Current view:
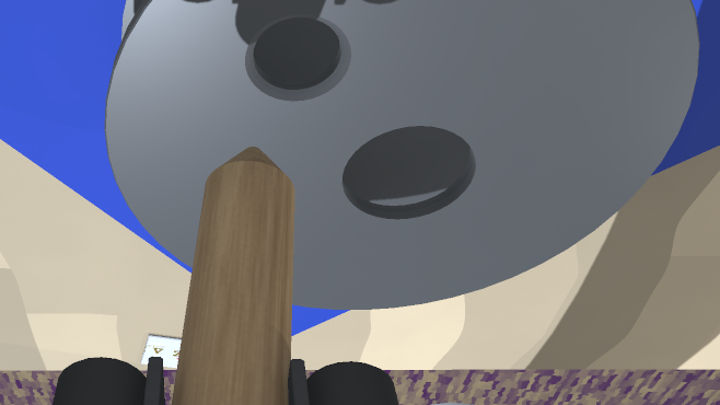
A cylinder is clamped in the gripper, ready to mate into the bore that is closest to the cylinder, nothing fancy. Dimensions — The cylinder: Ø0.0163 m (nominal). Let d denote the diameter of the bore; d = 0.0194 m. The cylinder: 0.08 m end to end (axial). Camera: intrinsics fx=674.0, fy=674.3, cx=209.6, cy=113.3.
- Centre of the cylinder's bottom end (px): [253, 152]
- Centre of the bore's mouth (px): [297, 59]
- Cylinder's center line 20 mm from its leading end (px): [245, 237]
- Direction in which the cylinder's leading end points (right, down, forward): [0.11, -0.68, 0.73]
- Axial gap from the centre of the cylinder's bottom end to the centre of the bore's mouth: 26.1 mm
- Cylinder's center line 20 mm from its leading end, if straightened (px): [258, 234]
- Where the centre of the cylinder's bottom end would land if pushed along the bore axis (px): [248, 72]
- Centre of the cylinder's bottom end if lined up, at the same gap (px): [310, 140]
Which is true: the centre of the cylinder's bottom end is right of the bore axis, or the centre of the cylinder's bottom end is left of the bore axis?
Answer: Left
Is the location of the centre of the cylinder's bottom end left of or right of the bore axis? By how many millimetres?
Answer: 11.0 mm left
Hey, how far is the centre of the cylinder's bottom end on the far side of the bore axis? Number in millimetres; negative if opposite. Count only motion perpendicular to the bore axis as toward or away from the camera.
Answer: 1.8
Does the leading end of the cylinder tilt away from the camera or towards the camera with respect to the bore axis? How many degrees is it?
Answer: 2° towards
